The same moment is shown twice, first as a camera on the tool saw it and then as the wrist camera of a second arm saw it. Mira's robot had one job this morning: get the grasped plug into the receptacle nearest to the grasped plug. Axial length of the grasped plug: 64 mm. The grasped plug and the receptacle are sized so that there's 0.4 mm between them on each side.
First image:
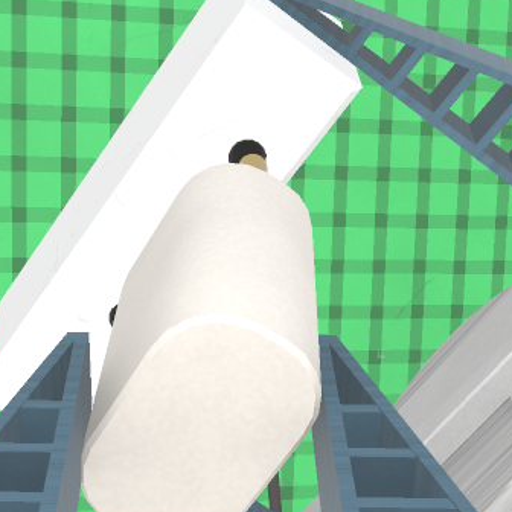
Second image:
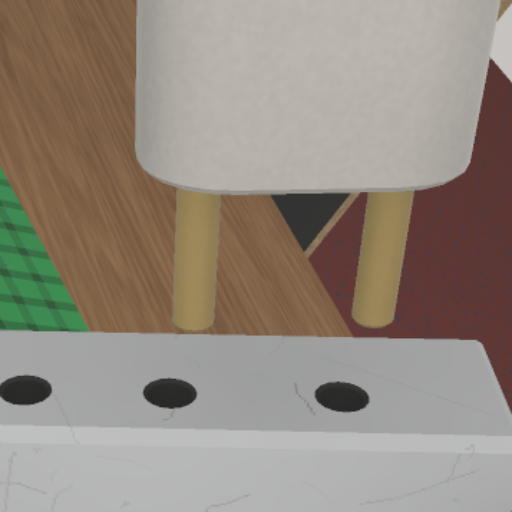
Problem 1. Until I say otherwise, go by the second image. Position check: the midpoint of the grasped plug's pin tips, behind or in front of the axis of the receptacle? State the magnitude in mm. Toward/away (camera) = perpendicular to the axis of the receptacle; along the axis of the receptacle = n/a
0.4 mm behind

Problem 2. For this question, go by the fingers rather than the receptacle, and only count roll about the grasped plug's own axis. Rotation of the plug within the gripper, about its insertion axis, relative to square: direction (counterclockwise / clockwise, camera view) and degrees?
clockwise, 30°

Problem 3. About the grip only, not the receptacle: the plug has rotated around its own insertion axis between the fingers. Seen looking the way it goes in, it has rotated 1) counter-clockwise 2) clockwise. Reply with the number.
2

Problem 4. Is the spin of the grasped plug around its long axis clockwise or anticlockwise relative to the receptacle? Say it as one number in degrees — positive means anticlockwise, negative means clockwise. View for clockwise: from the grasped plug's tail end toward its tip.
4

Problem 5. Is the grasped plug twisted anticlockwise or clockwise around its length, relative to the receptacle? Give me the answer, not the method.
Anticlockwise

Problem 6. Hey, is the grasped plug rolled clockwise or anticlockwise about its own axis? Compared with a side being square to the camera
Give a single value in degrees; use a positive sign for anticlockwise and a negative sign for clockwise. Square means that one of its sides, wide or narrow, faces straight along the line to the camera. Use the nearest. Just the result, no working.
12

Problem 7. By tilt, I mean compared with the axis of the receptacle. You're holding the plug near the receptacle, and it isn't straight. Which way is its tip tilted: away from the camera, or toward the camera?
toward

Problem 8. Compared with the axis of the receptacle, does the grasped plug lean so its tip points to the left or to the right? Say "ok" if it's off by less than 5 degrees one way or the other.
ok
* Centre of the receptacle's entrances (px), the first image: x=212, y=203
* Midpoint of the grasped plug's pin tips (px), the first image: x=219, y=216
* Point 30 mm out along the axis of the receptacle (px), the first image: x=212, y=288
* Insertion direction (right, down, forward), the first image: [0.04, -0.54, 0.84]
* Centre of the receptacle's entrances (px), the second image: x=255, y=394
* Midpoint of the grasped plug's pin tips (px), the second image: x=282, y=322
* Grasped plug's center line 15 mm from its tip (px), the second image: x=296, y=185
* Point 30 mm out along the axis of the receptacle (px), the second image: x=284, y=128
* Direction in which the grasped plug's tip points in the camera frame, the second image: [0.01, 0.80, 0.60]
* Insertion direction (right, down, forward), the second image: [0.00, 0.77, 0.64]
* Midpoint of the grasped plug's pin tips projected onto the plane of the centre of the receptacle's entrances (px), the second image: x=274, y=394
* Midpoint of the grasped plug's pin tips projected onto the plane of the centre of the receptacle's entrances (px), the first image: x=219, y=193

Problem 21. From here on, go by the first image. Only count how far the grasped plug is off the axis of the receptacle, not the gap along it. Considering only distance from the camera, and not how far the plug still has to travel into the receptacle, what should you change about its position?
Move it farther from the camera

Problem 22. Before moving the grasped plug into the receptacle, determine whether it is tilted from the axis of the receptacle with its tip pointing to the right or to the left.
Right

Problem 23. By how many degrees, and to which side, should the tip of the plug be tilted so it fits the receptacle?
3° to the left
